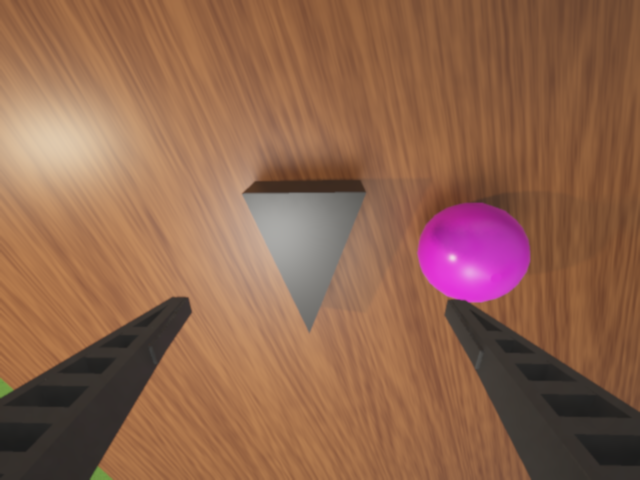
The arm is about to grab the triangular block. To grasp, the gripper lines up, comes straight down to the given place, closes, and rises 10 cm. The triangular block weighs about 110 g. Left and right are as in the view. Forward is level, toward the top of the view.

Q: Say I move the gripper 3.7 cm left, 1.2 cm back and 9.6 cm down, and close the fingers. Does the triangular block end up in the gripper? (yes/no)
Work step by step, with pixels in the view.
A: Open fingertips: (201, 232) and (334, 232)
Their height above the table: 1.5 cm
Way in: a finger hits the triangular block at (335, 248).
Answer: no
